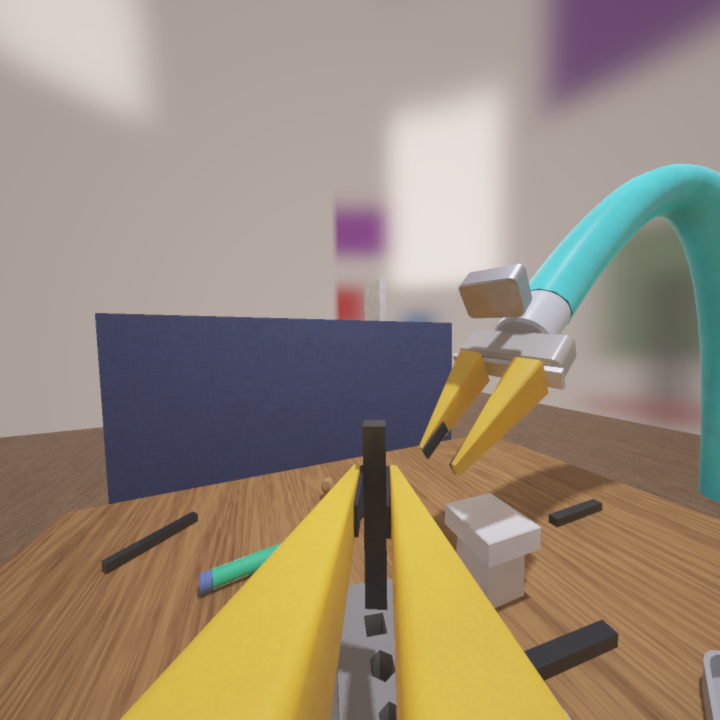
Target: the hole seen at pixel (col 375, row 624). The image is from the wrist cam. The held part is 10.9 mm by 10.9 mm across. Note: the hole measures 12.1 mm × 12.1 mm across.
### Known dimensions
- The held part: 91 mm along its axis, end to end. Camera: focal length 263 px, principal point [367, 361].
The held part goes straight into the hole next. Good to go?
No. Twist the held part 12.6° counterclockwise, as seen from its upper end. Move the held part 0.0009 m left and 0.0195 m away from the camera. Then slide it straight in.

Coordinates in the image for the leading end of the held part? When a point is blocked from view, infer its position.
[376, 599]

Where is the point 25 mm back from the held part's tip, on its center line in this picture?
[375, 552]

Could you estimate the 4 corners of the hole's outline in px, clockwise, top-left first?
[363, 615], [383, 612], [387, 633], [366, 637]

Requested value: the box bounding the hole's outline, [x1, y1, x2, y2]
[363, 612, 387, 637]

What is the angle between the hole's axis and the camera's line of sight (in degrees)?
41.7

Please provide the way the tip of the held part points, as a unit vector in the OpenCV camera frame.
[0.01, 1.00, 0.06]

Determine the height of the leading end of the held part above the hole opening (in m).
0.0357

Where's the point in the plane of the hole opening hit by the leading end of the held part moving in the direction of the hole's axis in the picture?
[377, 664]
